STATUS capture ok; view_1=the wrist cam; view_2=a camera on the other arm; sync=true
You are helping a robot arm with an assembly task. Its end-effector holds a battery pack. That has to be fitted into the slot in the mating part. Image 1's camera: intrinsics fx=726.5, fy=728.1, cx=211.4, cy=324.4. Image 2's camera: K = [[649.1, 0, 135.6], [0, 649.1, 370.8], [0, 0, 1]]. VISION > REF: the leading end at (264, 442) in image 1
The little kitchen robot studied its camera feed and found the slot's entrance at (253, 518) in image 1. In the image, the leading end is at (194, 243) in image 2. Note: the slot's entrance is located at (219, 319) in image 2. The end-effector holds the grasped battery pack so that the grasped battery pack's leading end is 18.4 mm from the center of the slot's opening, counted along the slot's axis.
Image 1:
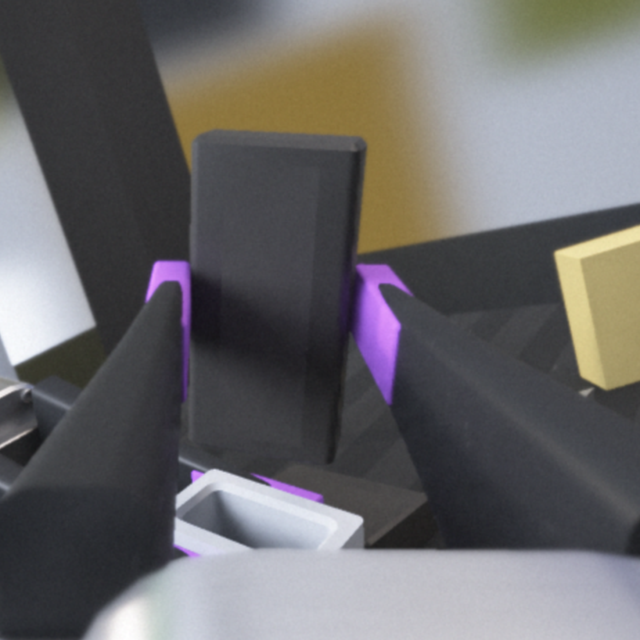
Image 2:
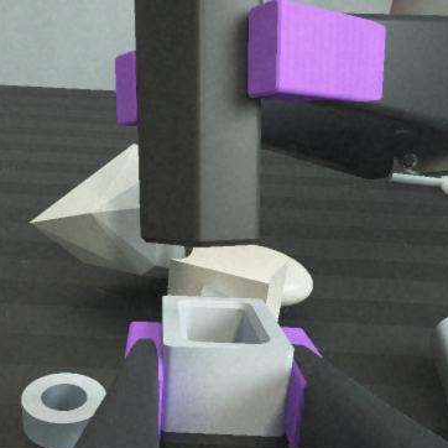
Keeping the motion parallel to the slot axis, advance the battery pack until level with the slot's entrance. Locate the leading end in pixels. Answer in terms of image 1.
(269, 504)

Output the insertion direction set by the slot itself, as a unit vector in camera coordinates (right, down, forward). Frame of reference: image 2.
[-0.03, 0.94, 0.34]

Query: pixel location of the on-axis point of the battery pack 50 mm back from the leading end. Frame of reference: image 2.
(193, 13)

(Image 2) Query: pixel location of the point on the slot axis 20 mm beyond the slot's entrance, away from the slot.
(225, 238)

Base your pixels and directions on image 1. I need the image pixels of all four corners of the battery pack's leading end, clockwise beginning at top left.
(208, 420), (334, 440), (327, 466), (193, 444)

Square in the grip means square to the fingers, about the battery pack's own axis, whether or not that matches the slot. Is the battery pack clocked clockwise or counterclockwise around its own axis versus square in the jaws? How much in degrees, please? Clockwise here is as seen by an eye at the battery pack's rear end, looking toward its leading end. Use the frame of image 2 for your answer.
clockwise, 17 degrees

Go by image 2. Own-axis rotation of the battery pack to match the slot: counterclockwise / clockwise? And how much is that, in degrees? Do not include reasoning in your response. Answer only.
clockwise, 21 degrees

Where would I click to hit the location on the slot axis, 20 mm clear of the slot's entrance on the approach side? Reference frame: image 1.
(247, 449)

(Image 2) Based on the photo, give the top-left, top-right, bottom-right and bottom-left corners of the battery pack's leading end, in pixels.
(144, 242), (191, 240), (254, 245), (198, 247)

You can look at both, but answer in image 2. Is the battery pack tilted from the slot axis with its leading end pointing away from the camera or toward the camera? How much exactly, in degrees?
toward, 5 degrees

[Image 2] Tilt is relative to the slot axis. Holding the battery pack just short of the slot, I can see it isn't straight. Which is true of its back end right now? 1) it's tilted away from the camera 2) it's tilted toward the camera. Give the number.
1

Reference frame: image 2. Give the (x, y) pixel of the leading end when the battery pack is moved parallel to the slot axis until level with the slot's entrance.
(190, 317)

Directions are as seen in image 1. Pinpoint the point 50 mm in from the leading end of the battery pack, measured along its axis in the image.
(274, 250)
